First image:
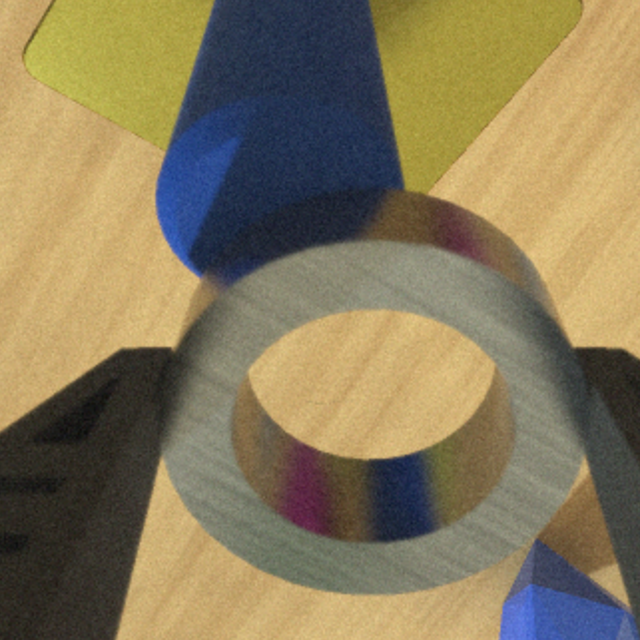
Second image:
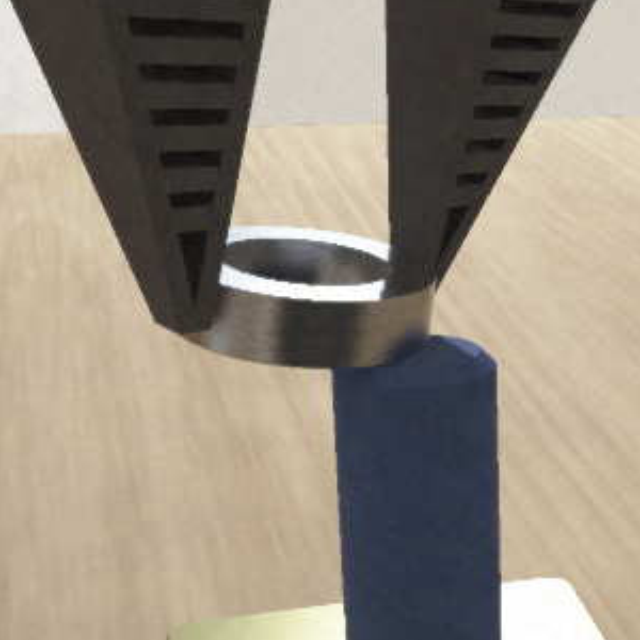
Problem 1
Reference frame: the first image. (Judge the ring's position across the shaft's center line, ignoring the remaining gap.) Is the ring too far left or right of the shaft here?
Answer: right
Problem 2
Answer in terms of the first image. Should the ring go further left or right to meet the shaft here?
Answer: left
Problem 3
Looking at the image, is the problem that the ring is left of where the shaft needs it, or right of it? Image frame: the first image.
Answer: It's right of it.
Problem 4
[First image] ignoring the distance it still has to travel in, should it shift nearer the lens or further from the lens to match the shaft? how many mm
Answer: nearer the lens, 13 mm
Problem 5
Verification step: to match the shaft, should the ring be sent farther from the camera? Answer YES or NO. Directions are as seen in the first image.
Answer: NO
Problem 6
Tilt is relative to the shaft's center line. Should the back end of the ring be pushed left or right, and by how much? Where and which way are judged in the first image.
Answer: Right, 3°
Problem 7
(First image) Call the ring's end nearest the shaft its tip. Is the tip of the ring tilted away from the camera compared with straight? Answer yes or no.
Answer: yes
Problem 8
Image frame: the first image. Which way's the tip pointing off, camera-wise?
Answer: Away from the camera.
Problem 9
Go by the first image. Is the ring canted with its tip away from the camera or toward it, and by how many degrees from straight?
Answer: Tip away from the camera, 8°
